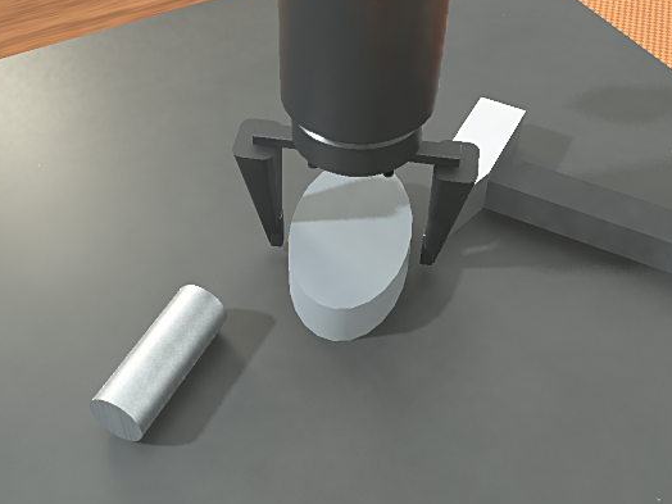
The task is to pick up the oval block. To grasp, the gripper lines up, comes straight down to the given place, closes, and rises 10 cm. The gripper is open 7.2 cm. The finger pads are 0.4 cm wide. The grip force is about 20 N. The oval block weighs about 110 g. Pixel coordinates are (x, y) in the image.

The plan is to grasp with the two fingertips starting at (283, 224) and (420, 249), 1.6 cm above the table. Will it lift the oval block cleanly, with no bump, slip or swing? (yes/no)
yes
